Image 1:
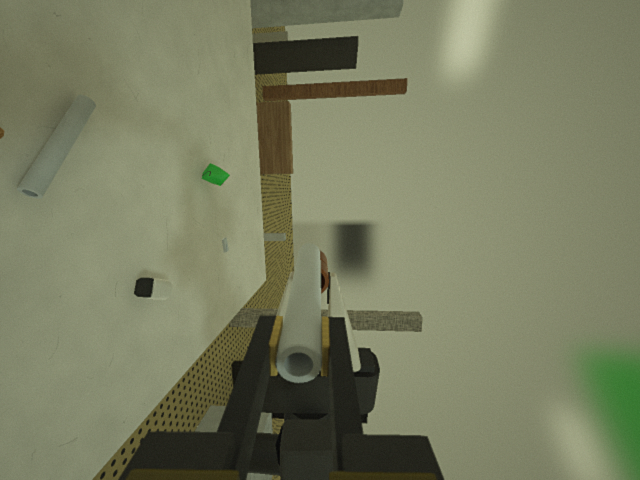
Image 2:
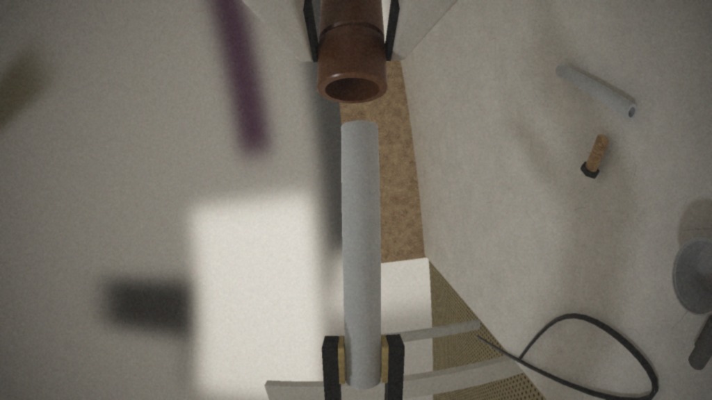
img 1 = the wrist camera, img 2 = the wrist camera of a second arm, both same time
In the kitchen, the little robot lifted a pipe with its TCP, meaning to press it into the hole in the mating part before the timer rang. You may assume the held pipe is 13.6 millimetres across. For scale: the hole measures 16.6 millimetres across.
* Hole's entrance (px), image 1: [312, 281]
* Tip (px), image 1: [309, 253]
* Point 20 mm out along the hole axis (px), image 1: [312, 296]
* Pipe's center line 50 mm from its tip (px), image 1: [305, 289]
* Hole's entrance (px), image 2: [352, 90]
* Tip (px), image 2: [359, 126]
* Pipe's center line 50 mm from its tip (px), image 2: [361, 264]
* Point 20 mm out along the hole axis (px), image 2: [353, 153]
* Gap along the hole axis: 4.7 mm
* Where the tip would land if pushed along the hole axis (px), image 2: [359, 114]
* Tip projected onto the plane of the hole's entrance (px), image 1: [309, 251]
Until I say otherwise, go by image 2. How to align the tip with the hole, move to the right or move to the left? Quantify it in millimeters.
Left, 2.2 mm
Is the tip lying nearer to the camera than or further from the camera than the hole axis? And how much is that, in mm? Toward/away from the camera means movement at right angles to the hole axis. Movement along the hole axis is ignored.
Further, 21.5 mm
